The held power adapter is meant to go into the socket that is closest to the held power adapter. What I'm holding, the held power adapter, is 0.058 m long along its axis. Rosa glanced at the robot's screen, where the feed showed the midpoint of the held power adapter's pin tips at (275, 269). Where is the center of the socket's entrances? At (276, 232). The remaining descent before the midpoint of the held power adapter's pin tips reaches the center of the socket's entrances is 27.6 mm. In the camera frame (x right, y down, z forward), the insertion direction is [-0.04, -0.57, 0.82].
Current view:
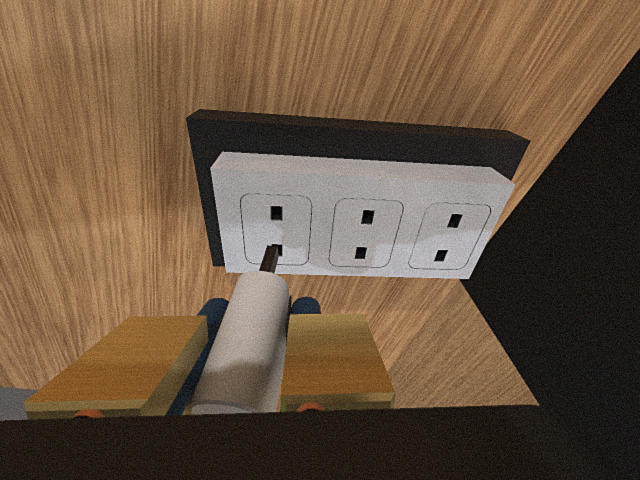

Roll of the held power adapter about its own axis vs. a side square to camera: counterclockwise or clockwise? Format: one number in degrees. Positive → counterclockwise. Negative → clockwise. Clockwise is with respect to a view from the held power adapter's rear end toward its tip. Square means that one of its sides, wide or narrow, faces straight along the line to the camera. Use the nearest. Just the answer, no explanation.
15
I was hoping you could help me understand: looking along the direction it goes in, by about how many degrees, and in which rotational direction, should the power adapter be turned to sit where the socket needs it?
3° clockwise
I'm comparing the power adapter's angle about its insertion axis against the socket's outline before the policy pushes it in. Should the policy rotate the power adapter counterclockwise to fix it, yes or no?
No.
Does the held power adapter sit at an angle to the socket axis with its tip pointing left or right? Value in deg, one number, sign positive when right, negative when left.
6
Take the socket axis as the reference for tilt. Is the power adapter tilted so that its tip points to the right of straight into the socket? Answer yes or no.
yes
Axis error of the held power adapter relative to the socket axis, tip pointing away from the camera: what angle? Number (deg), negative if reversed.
-7
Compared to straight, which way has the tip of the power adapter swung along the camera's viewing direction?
Toward the camera
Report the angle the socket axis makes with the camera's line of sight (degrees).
34°
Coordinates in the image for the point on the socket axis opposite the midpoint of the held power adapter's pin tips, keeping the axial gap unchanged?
(271, 269)
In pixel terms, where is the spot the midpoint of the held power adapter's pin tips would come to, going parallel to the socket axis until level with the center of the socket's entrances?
(280, 233)
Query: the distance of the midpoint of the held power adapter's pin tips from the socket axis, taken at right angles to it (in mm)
1.7 mm
